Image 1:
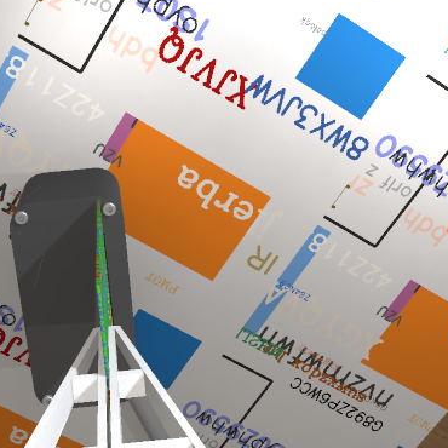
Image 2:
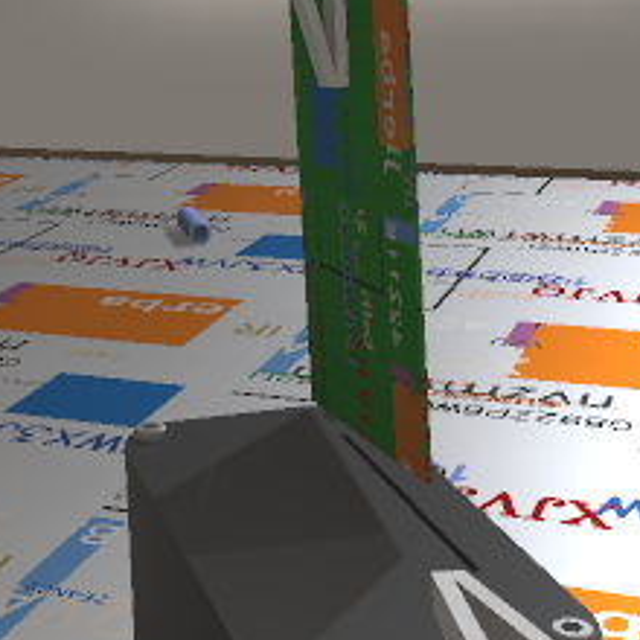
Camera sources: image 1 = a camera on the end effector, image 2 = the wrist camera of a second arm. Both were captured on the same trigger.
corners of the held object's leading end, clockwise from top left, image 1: (97, 203), (99, 202), (112, 324), (110, 324)
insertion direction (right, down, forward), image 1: [-0.02, -0.26, 0.97]
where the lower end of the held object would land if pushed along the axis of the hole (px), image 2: (366, 460)
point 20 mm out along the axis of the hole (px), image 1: (110, 320)
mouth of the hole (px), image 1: (109, 294)
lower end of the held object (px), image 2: (366, 438)

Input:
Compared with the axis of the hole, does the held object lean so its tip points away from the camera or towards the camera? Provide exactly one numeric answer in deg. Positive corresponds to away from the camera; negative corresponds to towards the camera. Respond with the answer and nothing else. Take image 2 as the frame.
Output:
-5

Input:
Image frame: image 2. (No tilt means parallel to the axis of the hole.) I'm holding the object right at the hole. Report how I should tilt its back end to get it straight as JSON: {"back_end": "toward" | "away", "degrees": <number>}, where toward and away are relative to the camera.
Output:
{"back_end": "toward", "degrees": 5}
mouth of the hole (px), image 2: (403, 495)
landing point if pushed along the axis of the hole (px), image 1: (105, 260)
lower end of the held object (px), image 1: (105, 264)

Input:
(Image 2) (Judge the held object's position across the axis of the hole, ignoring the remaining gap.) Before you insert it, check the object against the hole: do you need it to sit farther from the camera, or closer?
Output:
Closer

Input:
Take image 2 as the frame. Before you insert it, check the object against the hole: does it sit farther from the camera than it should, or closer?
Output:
Farther
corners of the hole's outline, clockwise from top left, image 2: (342, 437), (349, 436), (477, 567), (469, 568)

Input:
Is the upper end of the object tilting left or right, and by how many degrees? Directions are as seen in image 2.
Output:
Left, 2 degrees
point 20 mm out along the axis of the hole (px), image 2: (400, 370)
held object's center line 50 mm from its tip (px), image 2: (349, 130)

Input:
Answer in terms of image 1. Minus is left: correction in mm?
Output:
1.2 mm

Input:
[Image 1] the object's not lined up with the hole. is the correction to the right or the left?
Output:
to the right
